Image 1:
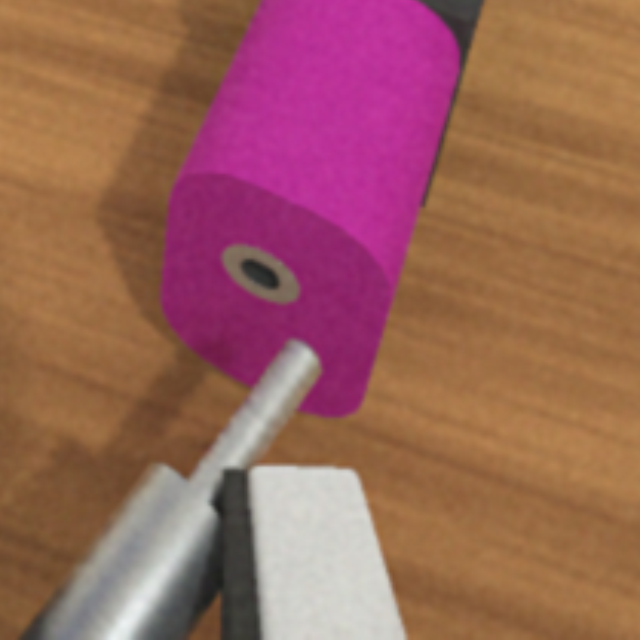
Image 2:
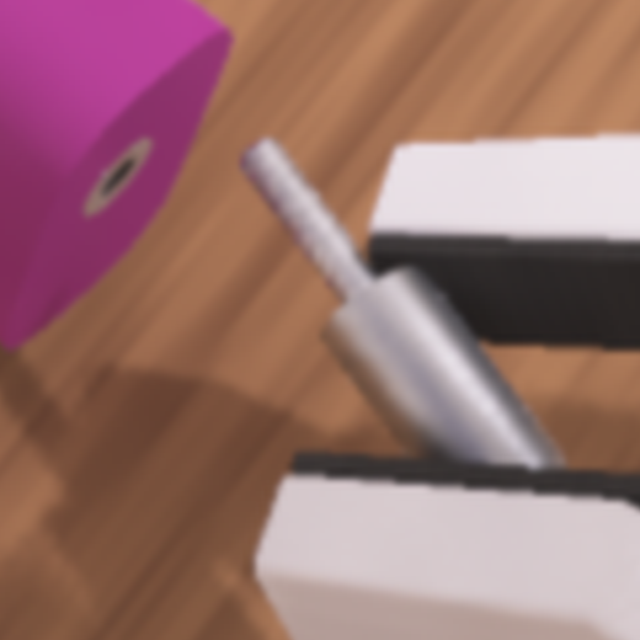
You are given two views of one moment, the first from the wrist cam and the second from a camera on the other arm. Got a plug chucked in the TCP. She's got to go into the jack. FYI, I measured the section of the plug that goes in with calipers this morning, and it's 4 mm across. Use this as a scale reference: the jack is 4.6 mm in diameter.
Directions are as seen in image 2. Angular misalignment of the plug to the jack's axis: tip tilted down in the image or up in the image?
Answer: Up

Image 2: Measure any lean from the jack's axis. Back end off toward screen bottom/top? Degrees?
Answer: Toward screen bottom, 13°
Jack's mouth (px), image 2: (117, 177)
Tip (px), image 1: (307, 352)

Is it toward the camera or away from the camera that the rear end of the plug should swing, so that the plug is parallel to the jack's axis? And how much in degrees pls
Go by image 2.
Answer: Away, 8°
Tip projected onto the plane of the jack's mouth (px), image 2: (185, 93)
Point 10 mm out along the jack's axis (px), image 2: (201, 246)

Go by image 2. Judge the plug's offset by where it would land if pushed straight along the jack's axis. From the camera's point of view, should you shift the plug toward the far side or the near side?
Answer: The far side
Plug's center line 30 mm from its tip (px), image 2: (452, 412)
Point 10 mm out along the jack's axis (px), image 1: (225, 363)
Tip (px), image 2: (254, 149)
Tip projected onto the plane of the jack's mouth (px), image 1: (333, 276)
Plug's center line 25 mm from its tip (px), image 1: (140, 587)
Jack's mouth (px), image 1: (260, 273)

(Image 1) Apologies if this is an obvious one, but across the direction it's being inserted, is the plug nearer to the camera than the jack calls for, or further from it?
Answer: nearer

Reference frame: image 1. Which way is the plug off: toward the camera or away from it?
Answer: Toward the camera, 6.5 mm.
